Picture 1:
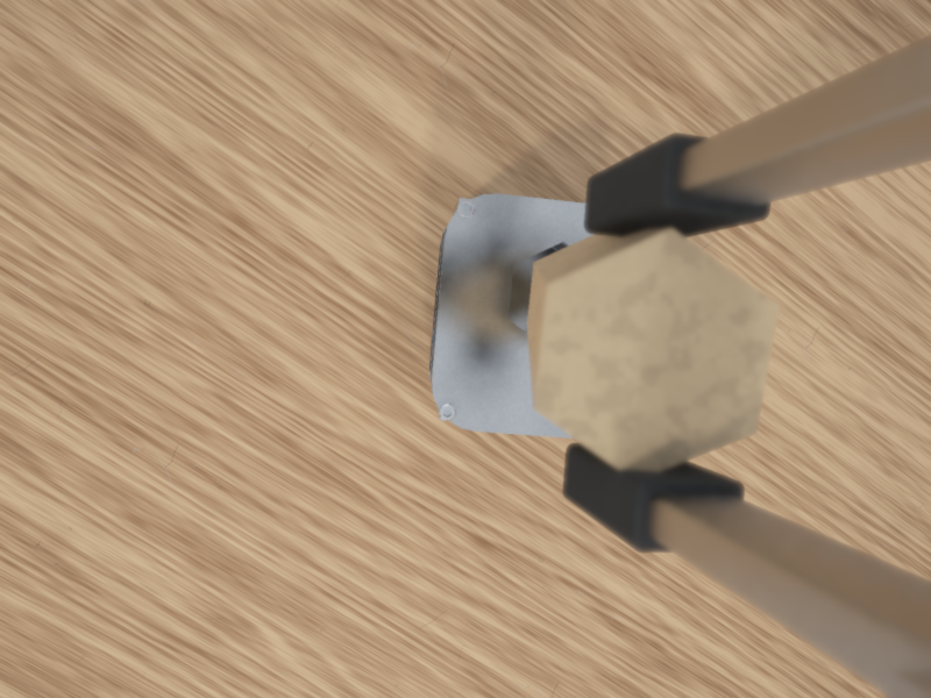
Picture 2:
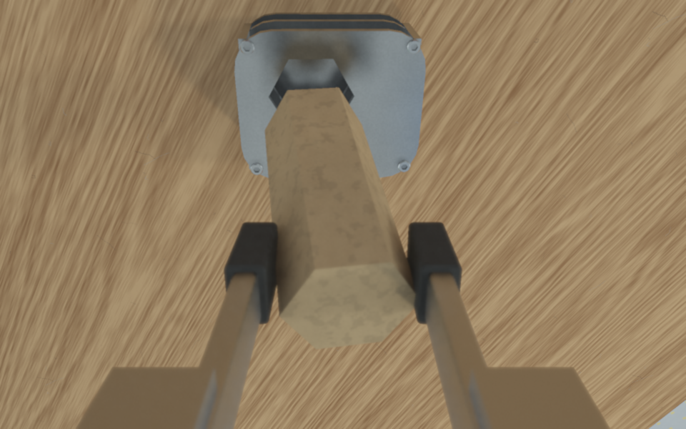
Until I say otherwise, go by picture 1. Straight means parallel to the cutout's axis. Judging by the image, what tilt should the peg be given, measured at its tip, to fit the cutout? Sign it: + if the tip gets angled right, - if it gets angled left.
-10°

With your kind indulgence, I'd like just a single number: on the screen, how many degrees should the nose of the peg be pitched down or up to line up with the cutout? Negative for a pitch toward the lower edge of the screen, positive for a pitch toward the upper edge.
-4°
